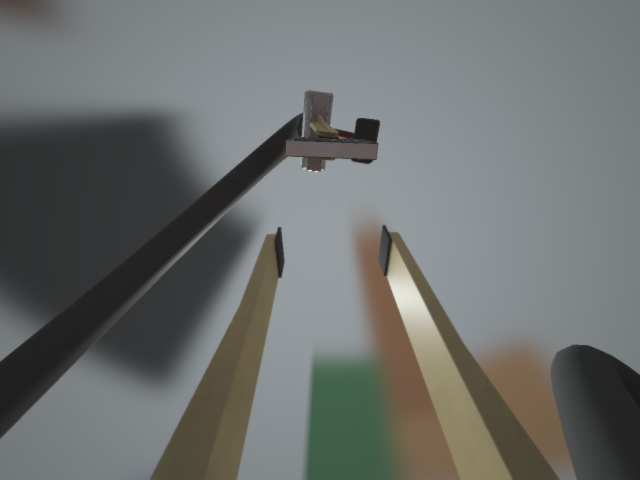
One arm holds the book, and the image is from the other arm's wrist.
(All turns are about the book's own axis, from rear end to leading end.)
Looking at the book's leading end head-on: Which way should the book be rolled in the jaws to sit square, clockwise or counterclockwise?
Clockwise

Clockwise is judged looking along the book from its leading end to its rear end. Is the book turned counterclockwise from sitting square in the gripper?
Yes
